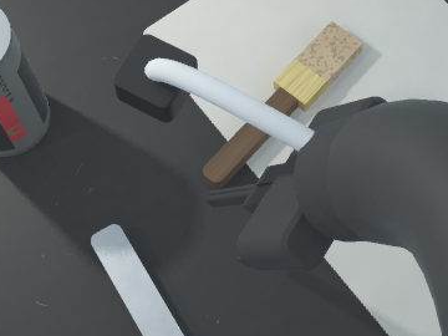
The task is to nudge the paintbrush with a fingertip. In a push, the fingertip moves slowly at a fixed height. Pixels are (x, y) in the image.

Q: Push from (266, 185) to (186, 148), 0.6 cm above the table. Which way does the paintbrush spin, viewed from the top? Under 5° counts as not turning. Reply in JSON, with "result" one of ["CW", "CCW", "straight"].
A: {"result": "CW"}
